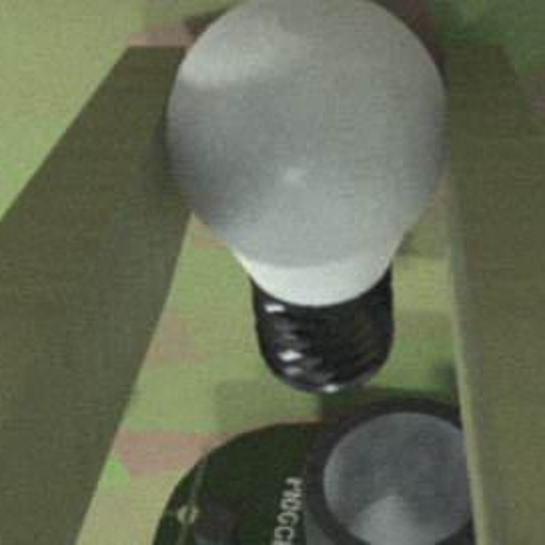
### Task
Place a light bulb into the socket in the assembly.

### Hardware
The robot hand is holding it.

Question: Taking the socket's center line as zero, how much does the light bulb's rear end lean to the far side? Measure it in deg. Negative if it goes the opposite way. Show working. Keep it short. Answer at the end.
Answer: If it were straight, the light bulb would be seen about 40° from end-on
It's seen about 39° from end-on
Its rear end leans 40 - 39 = 1° to the near side, so its leading end points to the far side
Answer: -1
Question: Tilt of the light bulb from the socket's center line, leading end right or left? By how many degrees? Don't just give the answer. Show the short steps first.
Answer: Leading end at (326, 342)
30 mm back along its center line: (304, 83)
If it were straight, that would be at (298, 79)
The difference has a component of 6.0 px right
At about 13.53 px/mm, that's 6.0 / 13.53 = 0.4 mm
Its rear end leans asin(0.4 / 30) = 1° that way, so its leading end points left
Answer: 1° left
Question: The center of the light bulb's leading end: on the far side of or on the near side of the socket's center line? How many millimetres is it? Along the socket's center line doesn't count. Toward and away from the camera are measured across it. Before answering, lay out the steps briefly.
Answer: Leading end at (326, 342), socket at (404, 478)
Gap along the axis ≈ 5.7 mm
Pushed straight in, it lands at (331, 384)
Its miss has a component of 100.3 px to the far side
Scale that way ≈ 9.49 px/mm
Offset = 100.3 / 9.49 = 10.6 mm
Answer: 10.6 mm to the far side
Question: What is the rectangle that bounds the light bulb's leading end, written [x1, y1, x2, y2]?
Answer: [260, 291, 392, 396]
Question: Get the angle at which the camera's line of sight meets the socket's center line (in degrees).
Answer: 35
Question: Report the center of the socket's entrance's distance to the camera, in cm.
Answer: 13.8 cm
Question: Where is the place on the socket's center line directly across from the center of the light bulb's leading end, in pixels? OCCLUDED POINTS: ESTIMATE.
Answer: (401, 436)
